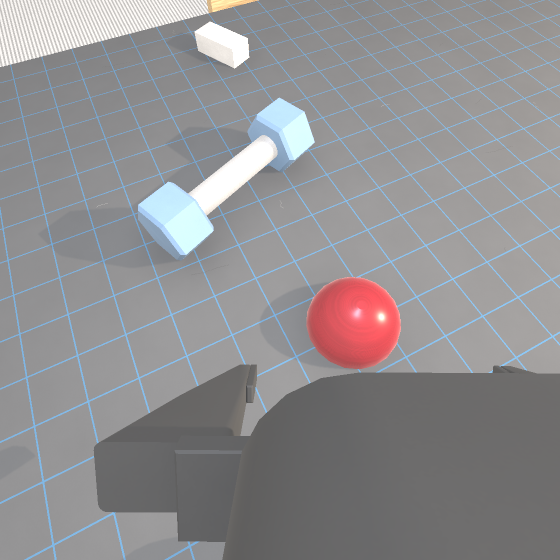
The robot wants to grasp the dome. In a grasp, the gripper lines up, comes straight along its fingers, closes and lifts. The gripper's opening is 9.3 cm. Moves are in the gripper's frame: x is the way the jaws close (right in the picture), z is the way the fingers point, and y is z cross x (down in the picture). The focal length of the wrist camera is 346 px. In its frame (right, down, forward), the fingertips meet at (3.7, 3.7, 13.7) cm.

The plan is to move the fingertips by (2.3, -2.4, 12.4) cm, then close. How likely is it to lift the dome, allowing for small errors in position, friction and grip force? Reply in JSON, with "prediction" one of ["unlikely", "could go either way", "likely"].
{"prediction": "unlikely"}

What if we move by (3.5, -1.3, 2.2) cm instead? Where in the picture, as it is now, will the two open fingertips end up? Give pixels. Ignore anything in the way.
(337, 325) and (543, 326)

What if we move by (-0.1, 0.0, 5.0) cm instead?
(261, 334) and (433, 335)
